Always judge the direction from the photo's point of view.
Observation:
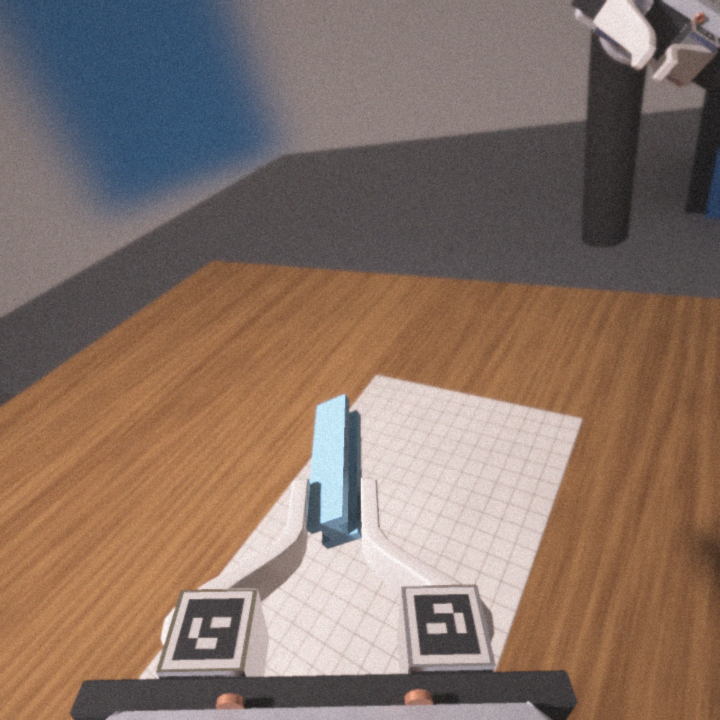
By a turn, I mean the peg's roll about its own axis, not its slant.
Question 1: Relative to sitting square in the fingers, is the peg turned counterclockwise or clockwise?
counterclockwise
